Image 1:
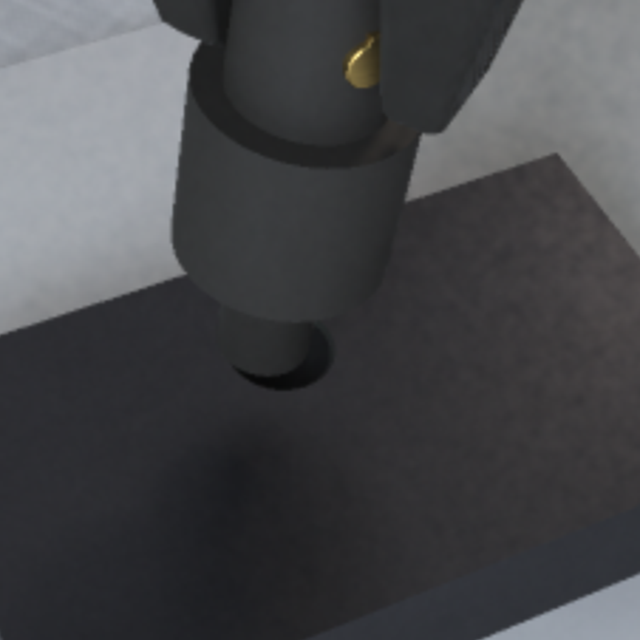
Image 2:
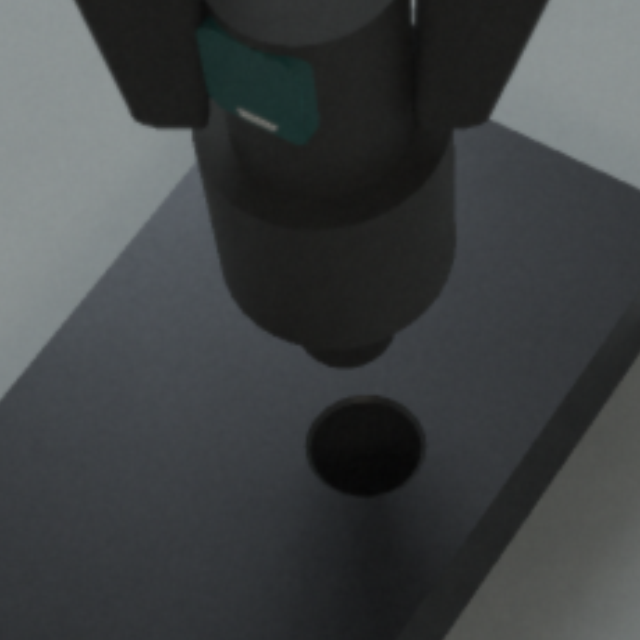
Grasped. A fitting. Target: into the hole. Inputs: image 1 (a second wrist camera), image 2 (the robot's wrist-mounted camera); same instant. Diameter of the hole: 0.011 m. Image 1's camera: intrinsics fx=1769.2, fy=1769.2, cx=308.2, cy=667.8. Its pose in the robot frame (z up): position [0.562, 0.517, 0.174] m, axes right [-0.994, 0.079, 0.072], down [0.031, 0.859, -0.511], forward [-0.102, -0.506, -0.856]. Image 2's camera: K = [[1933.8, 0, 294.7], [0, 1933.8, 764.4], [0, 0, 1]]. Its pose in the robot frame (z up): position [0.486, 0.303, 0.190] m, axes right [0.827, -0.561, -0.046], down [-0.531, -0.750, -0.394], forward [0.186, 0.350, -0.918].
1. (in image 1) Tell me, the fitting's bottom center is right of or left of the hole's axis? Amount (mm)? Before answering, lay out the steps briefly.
Bottom at (262, 342), hole at (280, 347)
Gap along the axis ≈ 9.1 mm
Pushed straight in, it lands at (258, 399)
Its miss has a component of 18.4 px left
Scale that way ≈ 9.28 px/mm
Offset = 18.4 / 9.28 = 2.0 mm
Answer: 2.0 mm left
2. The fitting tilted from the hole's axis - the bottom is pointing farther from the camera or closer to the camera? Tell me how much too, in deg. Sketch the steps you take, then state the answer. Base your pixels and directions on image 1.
Bottom at (262, 342)
30 mm back along its center line: (305, 104)
If it were straight, that would be at (279, 114)
The difference has a component of 13.3 px farther from the camera
At about 7.89 px/mm, that's 13.3 / 7.89 = 1.7 mm
Its top leans asin(1.7 / 30) = 3° that way, so its bottom points closer to the camera
Answer: 3° closer
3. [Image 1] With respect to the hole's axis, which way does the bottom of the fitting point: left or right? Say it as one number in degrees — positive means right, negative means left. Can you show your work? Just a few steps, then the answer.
Bottom at (262, 342)
30 mm back along its center line: (305, 104)
If it were straight, that would be at (279, 114)
The difference has a component of 25.9 px right
At about 11.35 px/mm, that's 25.9 / 11.35 = 2.3 mm
Its top leans asin(2.3 / 30) = 4° that way, so its bottom points left
Answer: -4
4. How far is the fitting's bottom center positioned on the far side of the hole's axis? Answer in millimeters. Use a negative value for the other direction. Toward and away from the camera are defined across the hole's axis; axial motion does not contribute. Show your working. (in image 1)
Image 1: bottom at (262, 342), hole at (280, 347)
Image 2: bottom at (346, 326), hole at (365, 445)
Let g be the gap along the axis, d the offset away from image 1's camera, and s the offset to the right in image 1
s ≈ -2.0 mm
In image 1 it looks 0.3 mm out along the axis: 0.66 g + 0.75 d + 0.01 s = 0.3
In image 2 it looks 11.3 mm out along the axis: 0.54 g - 0.76 d - 0.37 s = 11.3
Solving: g = 9.0 mm, d = -7.5 mm
Answer: -7.5
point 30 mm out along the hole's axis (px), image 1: (299, 136)
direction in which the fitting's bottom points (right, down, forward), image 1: [-0.15, 0.55, 0.82]
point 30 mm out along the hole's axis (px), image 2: (361, 252)
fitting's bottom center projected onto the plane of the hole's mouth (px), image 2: (348, 381)
